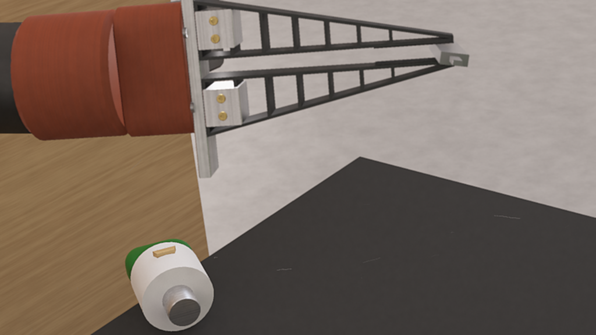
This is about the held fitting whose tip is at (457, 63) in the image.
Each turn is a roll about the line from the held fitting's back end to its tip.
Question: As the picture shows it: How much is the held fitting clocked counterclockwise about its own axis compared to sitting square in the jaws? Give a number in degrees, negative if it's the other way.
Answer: -11
